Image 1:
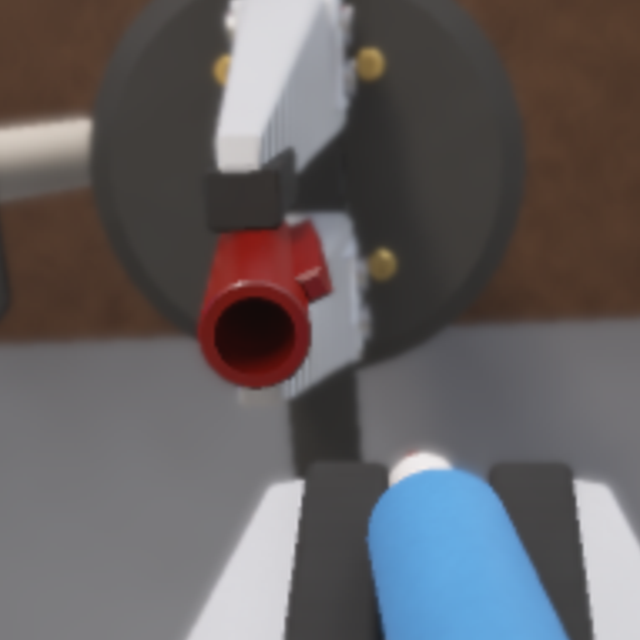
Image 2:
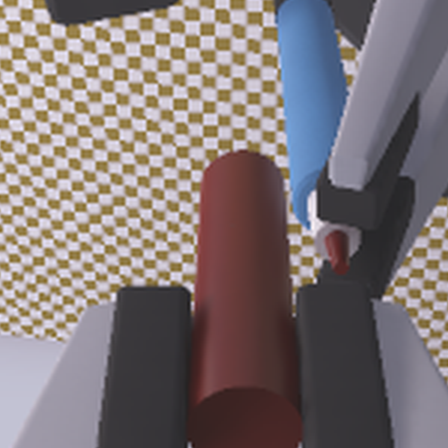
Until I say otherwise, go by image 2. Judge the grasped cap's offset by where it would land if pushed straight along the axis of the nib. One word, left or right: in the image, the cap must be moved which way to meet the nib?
right
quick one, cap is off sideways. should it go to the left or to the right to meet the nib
to the right
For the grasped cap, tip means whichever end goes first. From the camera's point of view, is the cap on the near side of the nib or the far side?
The near side.
